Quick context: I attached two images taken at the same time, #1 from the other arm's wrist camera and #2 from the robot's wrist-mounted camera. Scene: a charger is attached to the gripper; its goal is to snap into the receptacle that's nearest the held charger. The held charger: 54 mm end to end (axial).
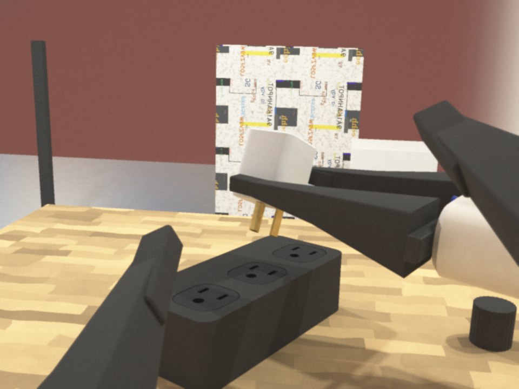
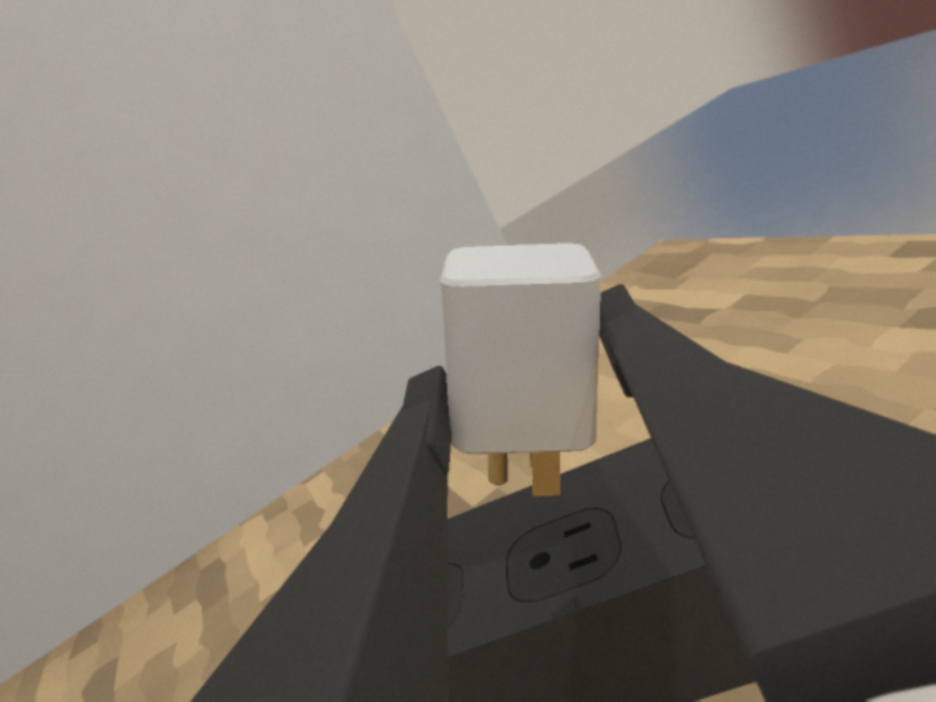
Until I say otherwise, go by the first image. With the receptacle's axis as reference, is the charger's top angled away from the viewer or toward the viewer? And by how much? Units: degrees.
19.7 degrees away

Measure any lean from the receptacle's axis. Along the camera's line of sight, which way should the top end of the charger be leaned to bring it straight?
Toward the camera

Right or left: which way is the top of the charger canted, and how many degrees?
Right, 13.4 degrees

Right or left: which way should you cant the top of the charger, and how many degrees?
Left, 13.4 degrees
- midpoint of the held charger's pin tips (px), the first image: x=258, y=232
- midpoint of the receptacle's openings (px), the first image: x=257, y=272
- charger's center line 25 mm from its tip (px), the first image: x=270, y=188
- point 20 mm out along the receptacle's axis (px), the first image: x=258, y=238
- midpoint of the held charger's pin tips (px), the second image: x=523, y=480
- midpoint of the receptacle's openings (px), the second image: x=561, y=552
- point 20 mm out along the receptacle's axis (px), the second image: x=528, y=491
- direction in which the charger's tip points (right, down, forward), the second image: [0.04, 0.93, 0.38]
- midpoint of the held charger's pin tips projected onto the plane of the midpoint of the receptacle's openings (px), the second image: x=561, y=552
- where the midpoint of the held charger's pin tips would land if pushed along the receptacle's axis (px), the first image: x=257, y=272
